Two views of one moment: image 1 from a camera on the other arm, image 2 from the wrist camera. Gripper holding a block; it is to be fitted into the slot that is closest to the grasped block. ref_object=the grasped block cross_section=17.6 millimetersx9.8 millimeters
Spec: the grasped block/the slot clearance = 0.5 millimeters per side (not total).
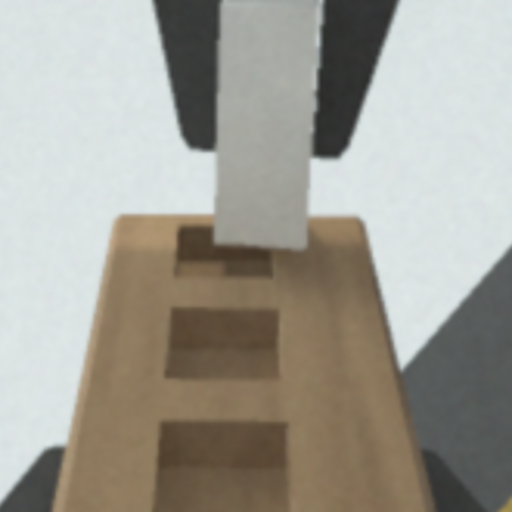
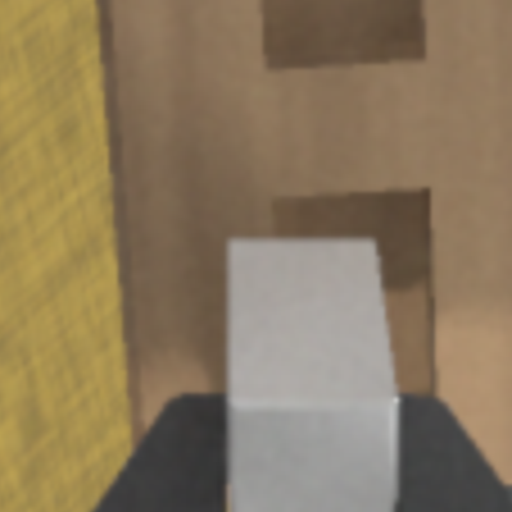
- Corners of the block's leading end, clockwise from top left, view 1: [226, 199], [305, 202], [302, 249], [217, 245]
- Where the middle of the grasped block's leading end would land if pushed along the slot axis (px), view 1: [262, 246]
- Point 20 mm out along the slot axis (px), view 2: [379, 447]
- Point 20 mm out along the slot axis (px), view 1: [226, 71]
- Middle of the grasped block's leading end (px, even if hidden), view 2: [300, 357]

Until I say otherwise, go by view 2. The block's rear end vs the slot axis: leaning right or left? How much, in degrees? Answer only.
1 deg left
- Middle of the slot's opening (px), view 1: [225, 250]
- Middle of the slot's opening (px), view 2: [356, 318]
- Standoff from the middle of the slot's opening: 2.7 mm
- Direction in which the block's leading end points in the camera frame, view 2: [0.00, -0.36, 0.93]
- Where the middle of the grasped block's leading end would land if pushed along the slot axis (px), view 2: [298, 341]
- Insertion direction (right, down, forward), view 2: [-0.03, -0.36, 0.93]
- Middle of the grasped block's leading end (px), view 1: [263, 223]
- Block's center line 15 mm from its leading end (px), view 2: [306, 455]

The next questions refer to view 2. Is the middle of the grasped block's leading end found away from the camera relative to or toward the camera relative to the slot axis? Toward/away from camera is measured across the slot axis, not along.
Away

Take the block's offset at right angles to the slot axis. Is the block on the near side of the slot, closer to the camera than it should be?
No

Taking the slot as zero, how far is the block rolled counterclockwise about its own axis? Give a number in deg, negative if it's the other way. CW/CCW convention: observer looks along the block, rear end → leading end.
-3

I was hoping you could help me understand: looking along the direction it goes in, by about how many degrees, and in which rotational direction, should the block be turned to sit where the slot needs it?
3° counterclockwise
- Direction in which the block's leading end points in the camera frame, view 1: [-0.03, 0.93, 0.36]

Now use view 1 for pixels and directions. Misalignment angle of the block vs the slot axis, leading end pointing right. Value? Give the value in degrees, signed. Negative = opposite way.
-1
